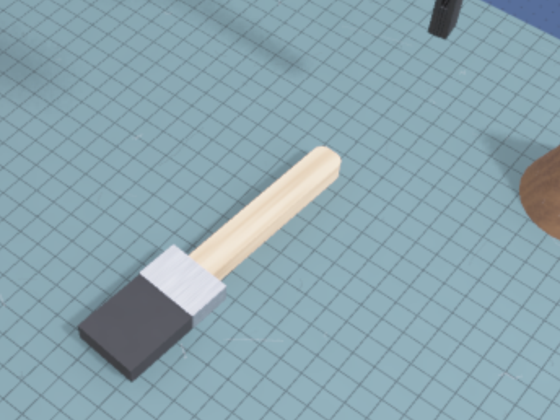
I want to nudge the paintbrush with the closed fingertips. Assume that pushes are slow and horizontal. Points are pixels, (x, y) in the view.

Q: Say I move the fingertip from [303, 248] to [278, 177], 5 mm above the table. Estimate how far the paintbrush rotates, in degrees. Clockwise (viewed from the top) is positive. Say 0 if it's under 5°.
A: -14
